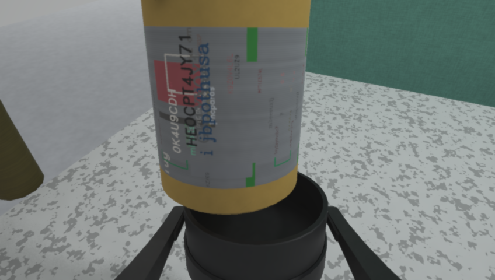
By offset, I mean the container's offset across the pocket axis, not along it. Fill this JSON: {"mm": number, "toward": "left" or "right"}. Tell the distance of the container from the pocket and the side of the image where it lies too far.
{"mm": 12.3, "toward": "left"}
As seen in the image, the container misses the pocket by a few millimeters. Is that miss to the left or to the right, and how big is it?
To the left, 12.3 mm
